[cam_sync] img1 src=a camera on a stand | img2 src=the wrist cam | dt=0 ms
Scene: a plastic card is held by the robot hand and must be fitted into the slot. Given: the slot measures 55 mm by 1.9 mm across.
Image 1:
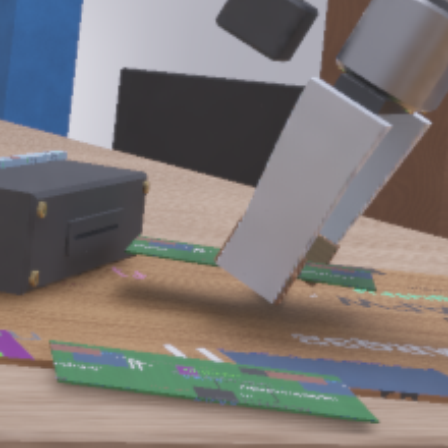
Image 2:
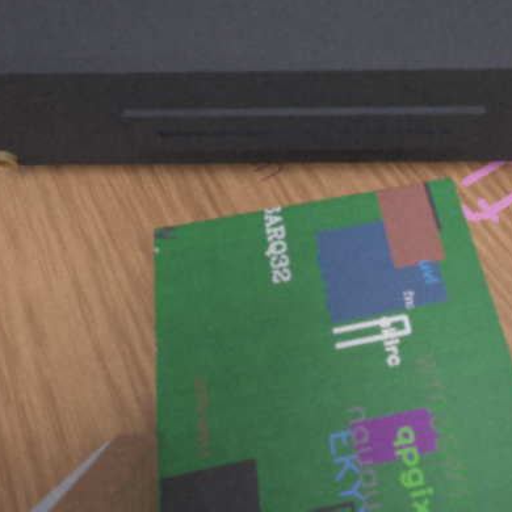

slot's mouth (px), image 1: (96, 231)
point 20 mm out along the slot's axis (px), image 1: (149, 240)
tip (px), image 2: (306, 202)
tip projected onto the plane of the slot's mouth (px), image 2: (309, 139)
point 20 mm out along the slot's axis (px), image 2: (300, 234)
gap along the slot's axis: 13 mm
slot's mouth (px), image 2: (304, 133)
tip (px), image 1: (131, 243)
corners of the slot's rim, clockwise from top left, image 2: (160, 132), (449, 129), (447, 134), (164, 137)
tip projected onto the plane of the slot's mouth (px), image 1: (96, 237)
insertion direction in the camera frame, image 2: [0.00, -0.90, 0.43]
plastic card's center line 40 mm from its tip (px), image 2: (350, 455)
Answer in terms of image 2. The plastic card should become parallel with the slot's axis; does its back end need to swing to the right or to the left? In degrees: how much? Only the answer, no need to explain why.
left, 11°
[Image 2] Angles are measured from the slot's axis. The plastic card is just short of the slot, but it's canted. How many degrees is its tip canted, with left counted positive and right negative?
+11°
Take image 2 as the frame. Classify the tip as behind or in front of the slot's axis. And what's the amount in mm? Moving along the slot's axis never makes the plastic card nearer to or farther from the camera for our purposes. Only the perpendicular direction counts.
behind, 2 mm
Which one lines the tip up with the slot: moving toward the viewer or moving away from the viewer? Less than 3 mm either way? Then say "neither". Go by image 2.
neither
